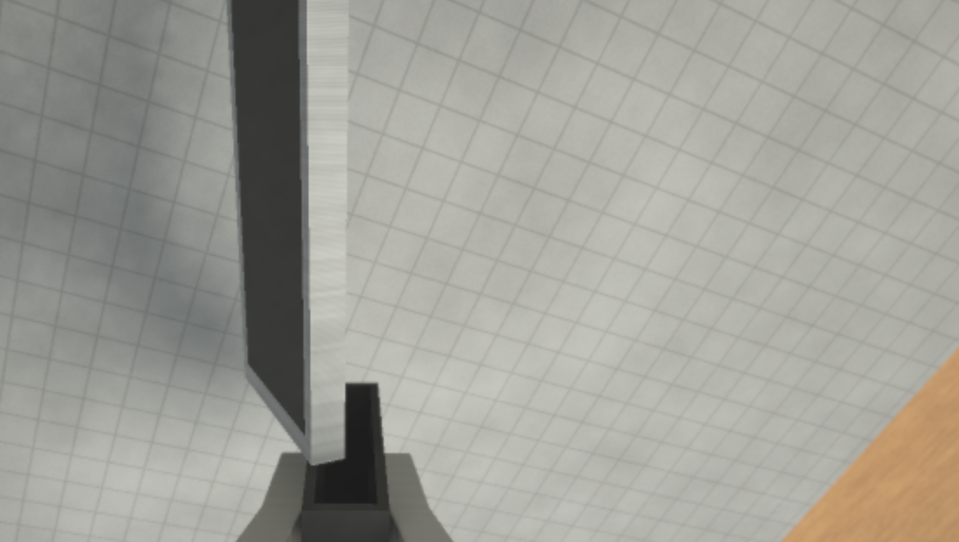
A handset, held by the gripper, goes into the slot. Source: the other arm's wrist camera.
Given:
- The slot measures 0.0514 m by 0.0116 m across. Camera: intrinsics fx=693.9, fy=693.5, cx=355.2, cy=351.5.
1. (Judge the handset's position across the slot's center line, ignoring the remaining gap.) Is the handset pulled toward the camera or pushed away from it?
pushed
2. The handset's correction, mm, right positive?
12.8 mm
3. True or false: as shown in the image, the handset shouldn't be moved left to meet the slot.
True
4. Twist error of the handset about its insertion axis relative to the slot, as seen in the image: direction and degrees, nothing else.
counterclockwise 24°
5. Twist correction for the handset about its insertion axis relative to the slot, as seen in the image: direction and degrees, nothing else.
clockwise 24°
